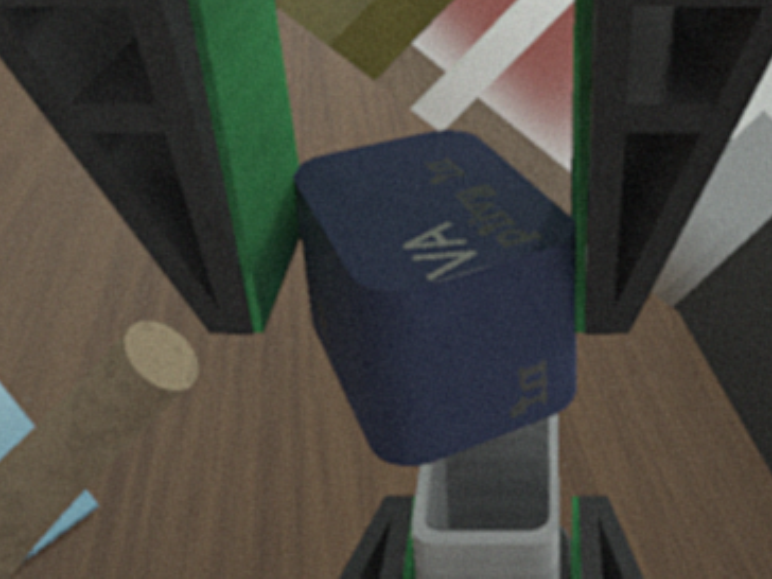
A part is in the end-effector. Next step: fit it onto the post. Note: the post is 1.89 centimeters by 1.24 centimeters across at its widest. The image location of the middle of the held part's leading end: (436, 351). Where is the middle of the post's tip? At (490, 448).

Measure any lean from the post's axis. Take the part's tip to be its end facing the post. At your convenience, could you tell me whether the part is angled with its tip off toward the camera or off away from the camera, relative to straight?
Toward
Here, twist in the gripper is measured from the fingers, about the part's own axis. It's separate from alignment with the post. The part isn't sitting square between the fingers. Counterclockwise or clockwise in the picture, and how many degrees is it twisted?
Counterclockwise, 28°
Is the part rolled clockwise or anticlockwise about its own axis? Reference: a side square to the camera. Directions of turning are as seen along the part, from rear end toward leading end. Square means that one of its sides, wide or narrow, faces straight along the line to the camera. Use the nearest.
anticlockwise
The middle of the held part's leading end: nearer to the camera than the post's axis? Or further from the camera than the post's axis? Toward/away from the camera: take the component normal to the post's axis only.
nearer
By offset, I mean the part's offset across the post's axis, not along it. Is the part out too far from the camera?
No
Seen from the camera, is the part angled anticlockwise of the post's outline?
Yes
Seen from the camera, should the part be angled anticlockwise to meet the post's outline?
No
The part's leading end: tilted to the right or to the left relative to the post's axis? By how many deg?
0°
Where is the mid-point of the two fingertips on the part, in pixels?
(430, 272)
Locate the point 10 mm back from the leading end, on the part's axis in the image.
(427, 237)
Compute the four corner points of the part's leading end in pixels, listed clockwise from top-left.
(303, 308), (471, 260), (593, 403), (385, 484)
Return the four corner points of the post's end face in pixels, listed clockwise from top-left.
(434, 371), (556, 371), (559, 543), (408, 543)
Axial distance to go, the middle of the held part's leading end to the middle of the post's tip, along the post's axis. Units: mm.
17.9 mm
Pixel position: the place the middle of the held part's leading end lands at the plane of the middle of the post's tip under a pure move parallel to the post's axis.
(447, 509)
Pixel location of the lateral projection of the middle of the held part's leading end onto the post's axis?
(484, 297)
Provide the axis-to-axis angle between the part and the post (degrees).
7
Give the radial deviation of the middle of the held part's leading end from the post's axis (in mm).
7.1
